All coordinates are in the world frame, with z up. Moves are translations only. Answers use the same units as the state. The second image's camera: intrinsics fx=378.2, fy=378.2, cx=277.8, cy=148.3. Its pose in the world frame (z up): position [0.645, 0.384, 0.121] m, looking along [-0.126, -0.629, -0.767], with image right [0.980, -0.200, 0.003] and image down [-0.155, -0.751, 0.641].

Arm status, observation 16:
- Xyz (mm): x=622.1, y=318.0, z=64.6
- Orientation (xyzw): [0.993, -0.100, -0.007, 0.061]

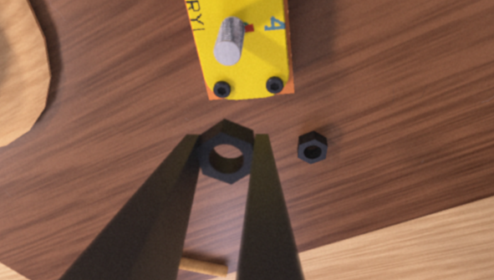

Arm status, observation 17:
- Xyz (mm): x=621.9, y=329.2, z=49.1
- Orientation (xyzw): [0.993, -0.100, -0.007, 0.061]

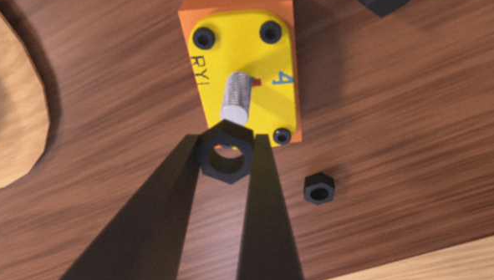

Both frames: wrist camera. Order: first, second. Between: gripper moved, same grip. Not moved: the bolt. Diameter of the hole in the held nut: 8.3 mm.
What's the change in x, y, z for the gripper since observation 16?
x=-0.2, y=11.2, z=-15.5
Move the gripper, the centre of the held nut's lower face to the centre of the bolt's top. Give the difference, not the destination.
x=0.1, y=-0.1, z=-11.9
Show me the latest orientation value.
[0.993, -0.100, -0.007, 0.061]
